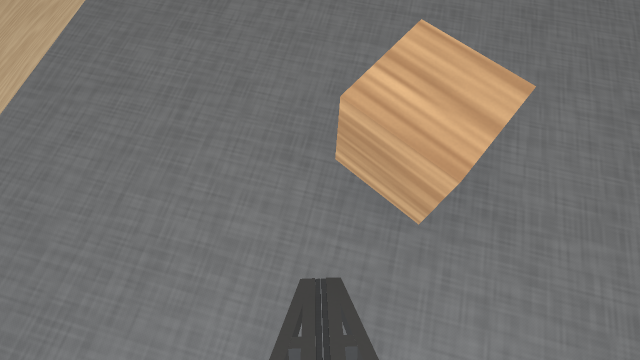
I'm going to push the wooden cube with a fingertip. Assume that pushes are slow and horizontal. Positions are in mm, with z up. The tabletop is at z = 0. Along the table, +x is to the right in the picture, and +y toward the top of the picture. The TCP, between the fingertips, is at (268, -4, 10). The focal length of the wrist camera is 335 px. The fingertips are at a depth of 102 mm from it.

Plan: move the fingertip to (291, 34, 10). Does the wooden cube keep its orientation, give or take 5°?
Yes.

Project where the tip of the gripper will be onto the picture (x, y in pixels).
(387, 169)
